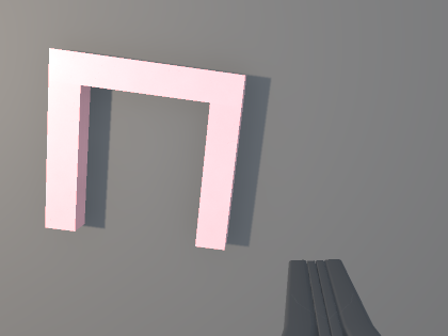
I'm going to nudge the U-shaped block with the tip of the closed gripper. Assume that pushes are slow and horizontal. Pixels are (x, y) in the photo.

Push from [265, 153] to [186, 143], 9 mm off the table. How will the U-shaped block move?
It slides along with almost no turn.
